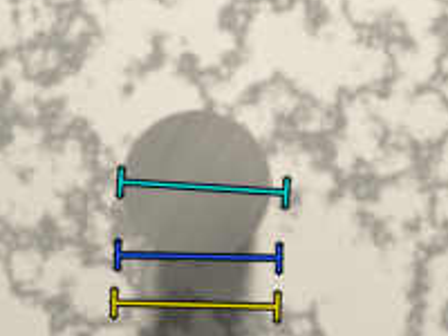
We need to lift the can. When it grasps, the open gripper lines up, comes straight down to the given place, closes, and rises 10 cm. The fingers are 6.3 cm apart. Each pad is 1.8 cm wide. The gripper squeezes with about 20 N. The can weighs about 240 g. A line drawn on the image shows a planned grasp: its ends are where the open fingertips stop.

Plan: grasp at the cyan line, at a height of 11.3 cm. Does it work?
Yes
